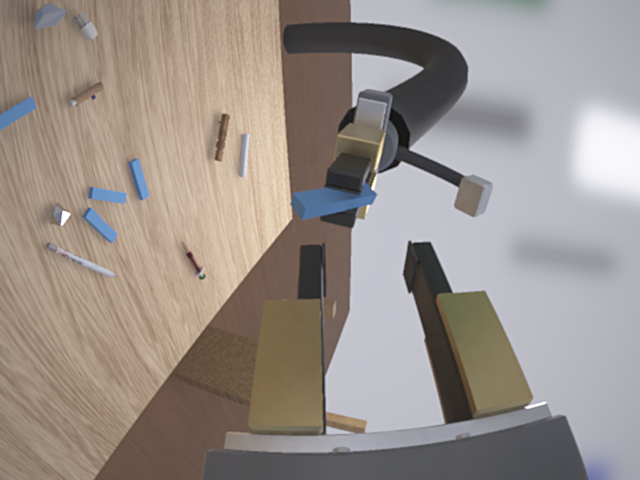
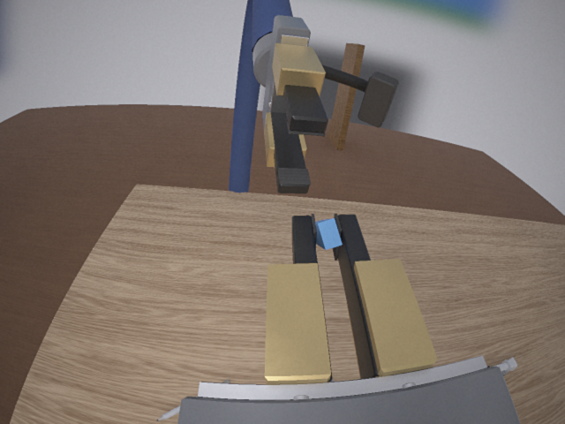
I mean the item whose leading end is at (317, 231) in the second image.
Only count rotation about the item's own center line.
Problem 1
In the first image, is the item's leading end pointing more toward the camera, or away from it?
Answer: Toward
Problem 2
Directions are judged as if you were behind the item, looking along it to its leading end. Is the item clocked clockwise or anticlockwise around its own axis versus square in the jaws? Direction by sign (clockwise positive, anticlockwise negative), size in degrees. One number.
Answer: -16
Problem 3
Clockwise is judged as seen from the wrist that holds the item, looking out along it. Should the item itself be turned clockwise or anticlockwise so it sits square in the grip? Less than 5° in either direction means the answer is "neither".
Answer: Clockwise
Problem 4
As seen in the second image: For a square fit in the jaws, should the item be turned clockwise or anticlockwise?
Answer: Clockwise
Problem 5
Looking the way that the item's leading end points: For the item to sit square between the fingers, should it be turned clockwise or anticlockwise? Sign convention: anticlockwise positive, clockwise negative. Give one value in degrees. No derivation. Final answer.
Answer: -16
